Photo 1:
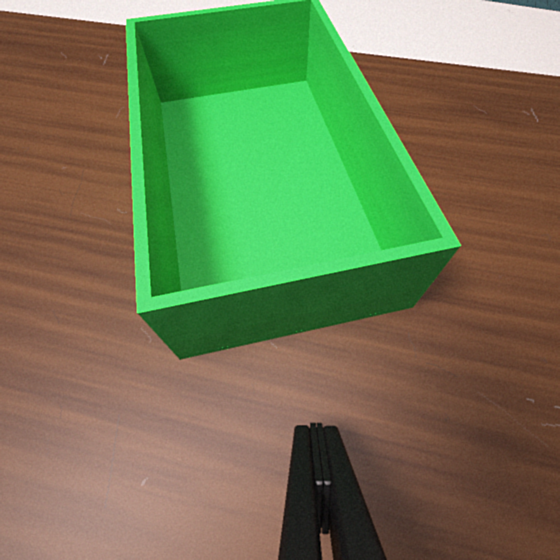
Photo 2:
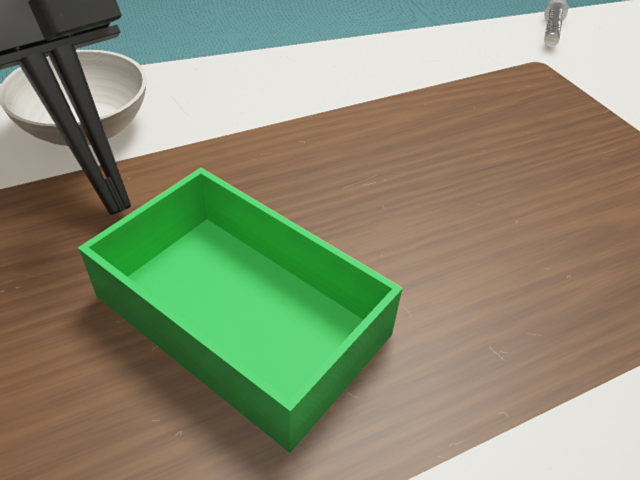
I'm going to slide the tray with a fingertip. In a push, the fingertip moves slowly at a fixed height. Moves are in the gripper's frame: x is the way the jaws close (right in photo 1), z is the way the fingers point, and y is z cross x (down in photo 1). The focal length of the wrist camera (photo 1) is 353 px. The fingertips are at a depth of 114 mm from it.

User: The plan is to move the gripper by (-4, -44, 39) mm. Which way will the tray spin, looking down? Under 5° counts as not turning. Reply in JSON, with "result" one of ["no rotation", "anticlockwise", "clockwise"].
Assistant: {"result": "no rotation"}
